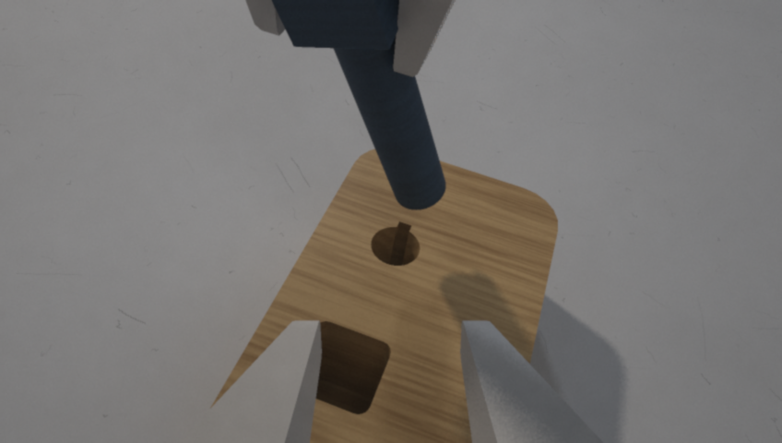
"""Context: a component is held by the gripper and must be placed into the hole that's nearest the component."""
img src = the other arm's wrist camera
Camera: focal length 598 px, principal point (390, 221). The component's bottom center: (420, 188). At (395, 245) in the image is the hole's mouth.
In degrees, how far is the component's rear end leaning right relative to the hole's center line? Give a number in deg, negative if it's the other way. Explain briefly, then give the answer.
Bottom at (420, 188)
30 mm back along its center line: (387, 95)
If it were straight, that would be at (443, 80)
The difference has a component of 52.0 px left
At about 5.21 px/mm, that's 52.0 / 5.21 = 10.0 mm
Its rear end leans asin(10.0 / 30) = 19° that way, so its bottom points right
Answer: -19

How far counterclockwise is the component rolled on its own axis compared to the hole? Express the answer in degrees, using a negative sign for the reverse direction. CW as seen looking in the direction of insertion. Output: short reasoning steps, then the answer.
Across its bottom, its midline runs from (395, 185) to (444, 191)
Matched to the hole, that would run from (395, 185) to (444, 191)
So it's rolled about 0°
Answer: 0

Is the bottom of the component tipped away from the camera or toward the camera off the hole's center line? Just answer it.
Away

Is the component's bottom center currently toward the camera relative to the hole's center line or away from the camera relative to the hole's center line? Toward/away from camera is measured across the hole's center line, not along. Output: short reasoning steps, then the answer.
Bottom at (420, 188), hole at (395, 245)
Gap along the axis ≈ 19.5 mm
Pushed straight in, it lands at (408, 241)
Its miss has a component of 7.2 px away from the camera
Scale that way ≈ 3.04 px/mm
Offset = 7.2 / 3.04 = 2.4 mm
Answer: Away

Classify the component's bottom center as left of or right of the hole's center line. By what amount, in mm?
2.9 mm right

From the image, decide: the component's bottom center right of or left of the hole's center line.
Right
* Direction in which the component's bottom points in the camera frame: [0.25, 0.55, 0.80]
